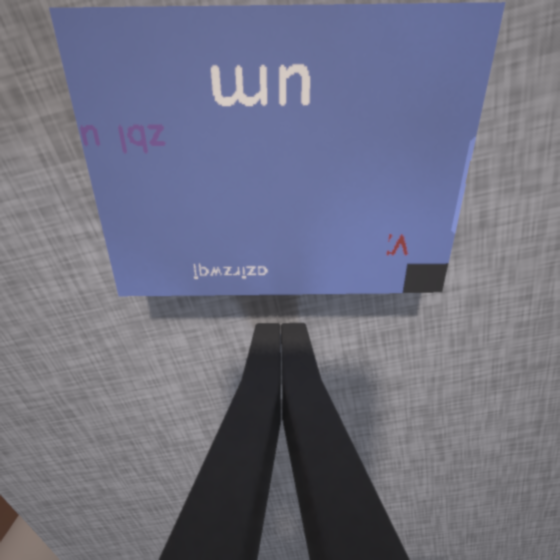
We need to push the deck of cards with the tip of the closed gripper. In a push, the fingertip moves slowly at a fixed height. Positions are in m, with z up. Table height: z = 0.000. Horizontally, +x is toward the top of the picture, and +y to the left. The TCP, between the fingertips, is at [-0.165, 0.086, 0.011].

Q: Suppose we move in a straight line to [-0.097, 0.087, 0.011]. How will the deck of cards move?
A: It slides along with almost no turn.

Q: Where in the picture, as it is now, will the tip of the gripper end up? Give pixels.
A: [276, 117]

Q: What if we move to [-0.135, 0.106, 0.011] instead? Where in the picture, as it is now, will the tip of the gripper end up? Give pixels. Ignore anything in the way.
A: [213, 259]

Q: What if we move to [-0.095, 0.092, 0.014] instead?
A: [255, 103]
